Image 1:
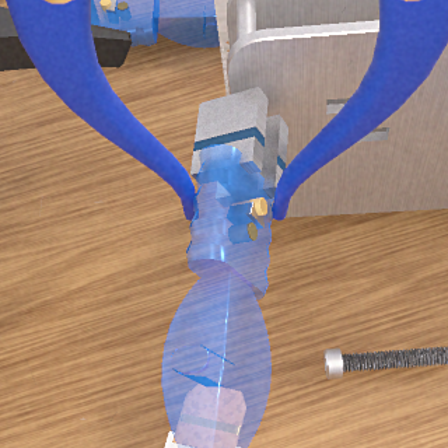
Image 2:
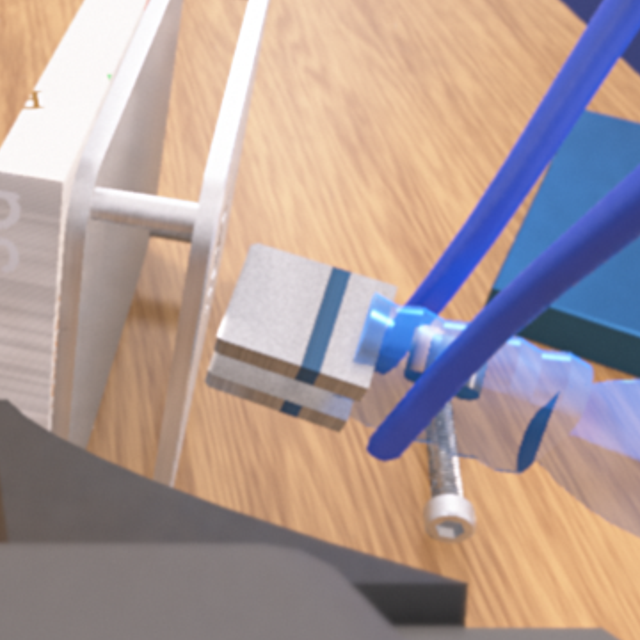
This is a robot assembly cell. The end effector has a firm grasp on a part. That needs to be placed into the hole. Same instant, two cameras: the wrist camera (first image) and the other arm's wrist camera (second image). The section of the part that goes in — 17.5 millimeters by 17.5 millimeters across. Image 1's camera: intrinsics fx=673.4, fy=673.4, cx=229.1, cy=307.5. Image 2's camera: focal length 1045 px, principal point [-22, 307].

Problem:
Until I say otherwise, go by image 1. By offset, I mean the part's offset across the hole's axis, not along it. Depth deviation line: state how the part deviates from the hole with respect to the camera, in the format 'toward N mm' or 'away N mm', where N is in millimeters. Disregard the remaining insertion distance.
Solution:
toward 12 mm

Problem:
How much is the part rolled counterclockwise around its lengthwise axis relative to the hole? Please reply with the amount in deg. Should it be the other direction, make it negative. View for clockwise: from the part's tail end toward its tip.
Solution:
24

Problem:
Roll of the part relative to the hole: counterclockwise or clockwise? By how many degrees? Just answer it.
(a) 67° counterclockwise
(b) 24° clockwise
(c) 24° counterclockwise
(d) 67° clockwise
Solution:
c

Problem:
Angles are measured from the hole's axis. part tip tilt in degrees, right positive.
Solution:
6

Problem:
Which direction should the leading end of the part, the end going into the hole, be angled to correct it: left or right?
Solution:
left

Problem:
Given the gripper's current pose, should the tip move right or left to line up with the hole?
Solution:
right

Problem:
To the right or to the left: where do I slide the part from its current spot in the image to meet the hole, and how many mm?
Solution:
To the right, 30 mm

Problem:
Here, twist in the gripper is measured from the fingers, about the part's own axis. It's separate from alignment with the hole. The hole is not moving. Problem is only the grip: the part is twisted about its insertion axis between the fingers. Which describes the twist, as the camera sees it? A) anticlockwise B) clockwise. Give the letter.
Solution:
A

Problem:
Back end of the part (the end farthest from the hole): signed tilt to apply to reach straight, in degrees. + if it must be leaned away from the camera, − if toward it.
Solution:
-5°

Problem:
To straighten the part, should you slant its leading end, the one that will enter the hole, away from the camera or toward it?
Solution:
away
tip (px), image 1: [245, 113]
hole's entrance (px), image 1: [358, 120]
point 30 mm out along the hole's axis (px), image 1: [369, 210]
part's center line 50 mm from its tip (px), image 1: [227, 287]
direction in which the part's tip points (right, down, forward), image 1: [0.09, -0.93, 0.35]
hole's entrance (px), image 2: [217, 252]
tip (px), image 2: [226, 315]
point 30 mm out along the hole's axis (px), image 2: [386, 281]
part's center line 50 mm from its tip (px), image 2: [562, 425]
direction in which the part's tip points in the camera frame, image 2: [-0.91, -0.32, 0.25]
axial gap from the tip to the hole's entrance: 4 mm
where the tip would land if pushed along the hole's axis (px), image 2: [202, 310]
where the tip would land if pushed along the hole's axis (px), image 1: [244, 102]
